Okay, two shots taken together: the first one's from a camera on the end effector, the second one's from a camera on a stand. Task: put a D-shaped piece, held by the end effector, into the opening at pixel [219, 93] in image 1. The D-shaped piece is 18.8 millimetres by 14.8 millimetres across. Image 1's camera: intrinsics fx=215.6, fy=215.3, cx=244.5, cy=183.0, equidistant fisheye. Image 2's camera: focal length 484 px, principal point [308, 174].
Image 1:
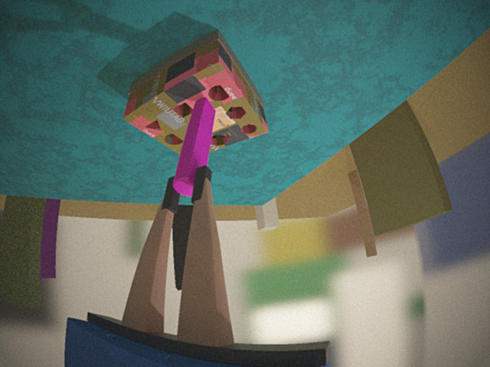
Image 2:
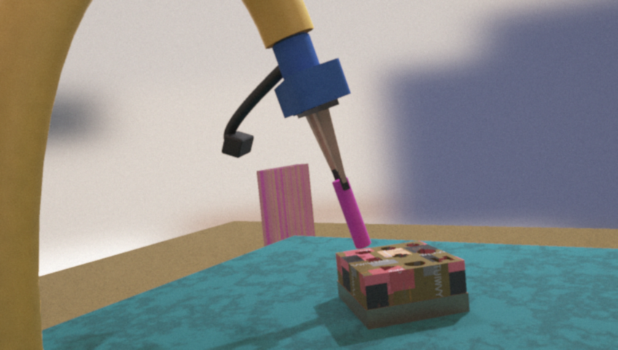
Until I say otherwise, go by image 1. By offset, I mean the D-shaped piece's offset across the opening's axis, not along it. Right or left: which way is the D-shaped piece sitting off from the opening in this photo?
left

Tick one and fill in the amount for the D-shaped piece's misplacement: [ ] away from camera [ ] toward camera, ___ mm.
Away from camera, 4 mm

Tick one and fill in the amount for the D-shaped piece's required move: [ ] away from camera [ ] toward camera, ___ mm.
Toward camera, 4 mm

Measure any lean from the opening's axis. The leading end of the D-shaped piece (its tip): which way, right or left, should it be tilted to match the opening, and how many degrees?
Left, 7°

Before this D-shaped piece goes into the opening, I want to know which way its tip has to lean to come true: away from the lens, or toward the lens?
Toward the lens
